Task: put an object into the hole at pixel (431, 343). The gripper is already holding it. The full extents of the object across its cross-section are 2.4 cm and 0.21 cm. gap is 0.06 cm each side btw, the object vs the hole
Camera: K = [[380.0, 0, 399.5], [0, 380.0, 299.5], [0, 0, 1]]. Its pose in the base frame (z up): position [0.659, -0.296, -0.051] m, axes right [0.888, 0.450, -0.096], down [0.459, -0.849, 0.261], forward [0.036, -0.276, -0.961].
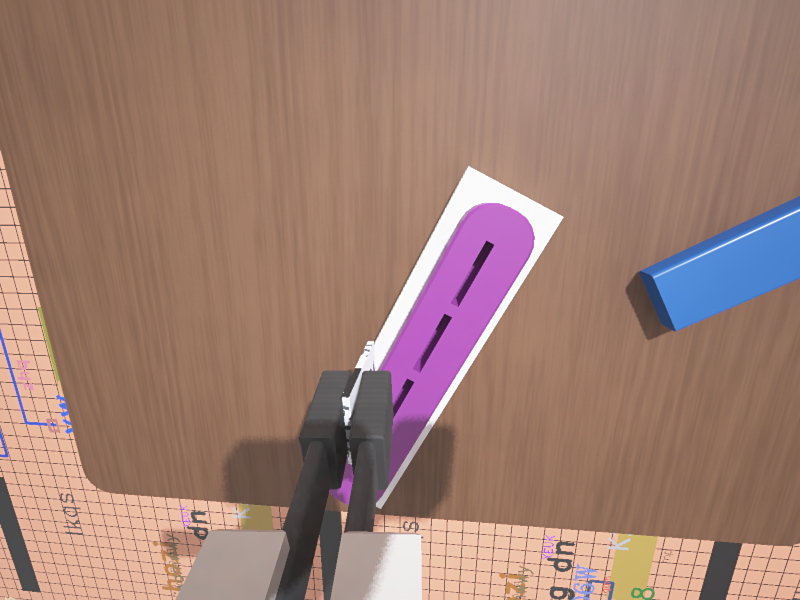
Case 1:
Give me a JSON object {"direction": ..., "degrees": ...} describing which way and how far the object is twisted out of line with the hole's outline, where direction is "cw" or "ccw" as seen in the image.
{"direction": "ccw", "degrees": 27}
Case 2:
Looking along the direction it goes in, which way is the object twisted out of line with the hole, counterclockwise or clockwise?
It's twisted 27° counterclockwise out of line.
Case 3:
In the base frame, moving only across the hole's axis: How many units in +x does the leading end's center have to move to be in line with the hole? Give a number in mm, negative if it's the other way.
+15.0
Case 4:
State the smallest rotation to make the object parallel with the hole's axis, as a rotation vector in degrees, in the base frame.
[-8, 0, 0]
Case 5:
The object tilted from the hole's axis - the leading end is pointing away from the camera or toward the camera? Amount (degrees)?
toward, 7 deg
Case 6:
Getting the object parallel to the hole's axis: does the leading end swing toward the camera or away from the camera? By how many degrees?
away, 7 deg
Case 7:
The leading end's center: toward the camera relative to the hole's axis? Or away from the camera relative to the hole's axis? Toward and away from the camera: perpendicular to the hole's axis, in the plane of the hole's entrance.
away
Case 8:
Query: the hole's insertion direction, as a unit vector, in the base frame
[0.00, 0.00, -1.00]
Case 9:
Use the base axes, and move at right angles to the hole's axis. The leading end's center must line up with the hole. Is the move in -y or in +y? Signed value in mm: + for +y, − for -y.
+16.5
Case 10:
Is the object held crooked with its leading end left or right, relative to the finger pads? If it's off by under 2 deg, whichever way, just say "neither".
right
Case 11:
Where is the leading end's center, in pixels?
(372,370)
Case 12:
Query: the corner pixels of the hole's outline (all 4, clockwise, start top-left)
(444,313), (452,317), (420,372), (412,369)
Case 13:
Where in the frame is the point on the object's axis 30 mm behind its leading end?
(350,427)
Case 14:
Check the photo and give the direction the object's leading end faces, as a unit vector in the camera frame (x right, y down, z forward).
[0.15, -0.37, 0.92]
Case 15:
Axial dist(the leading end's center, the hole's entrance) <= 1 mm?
no
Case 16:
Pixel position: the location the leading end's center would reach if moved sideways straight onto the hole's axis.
(431,352)
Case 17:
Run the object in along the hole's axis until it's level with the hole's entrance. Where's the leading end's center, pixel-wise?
(376,361)
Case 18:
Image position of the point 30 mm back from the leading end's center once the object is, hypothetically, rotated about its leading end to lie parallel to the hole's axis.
(355,417)
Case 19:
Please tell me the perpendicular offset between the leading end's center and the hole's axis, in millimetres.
22.3 mm
